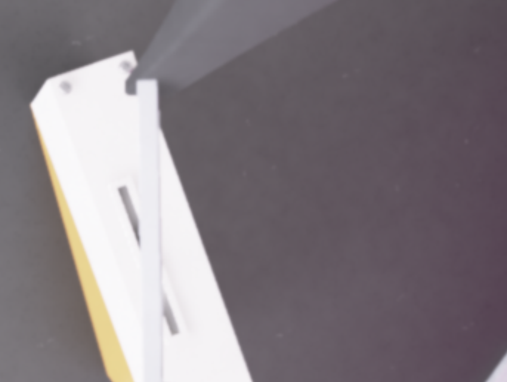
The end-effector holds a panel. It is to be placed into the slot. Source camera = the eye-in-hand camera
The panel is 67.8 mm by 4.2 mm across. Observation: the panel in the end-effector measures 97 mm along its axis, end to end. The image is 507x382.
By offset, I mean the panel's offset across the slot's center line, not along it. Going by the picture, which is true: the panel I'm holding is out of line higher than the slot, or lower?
higher

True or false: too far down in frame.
False

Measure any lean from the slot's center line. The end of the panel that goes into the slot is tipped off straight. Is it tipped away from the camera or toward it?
away

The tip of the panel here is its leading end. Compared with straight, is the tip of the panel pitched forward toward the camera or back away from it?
The tip is pitched back away from the camera.

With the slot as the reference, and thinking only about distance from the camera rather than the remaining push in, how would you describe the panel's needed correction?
Further from the camera

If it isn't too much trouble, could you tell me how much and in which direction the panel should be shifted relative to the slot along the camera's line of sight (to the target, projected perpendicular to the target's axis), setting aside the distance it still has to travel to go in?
12.2 mm away from the camera

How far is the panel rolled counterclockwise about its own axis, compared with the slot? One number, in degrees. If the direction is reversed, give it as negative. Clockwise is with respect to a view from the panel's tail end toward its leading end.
-20

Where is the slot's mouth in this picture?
(149, 260)

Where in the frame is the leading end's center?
(156, 243)

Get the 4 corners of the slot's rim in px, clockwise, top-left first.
(116, 187), (126, 183), (181, 332), (171, 336)

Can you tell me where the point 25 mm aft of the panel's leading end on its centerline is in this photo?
(155, 243)

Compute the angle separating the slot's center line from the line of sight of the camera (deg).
19

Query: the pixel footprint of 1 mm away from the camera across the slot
2.2

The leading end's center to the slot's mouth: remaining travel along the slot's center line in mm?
42.7 mm

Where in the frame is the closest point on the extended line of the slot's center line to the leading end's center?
(187, 262)
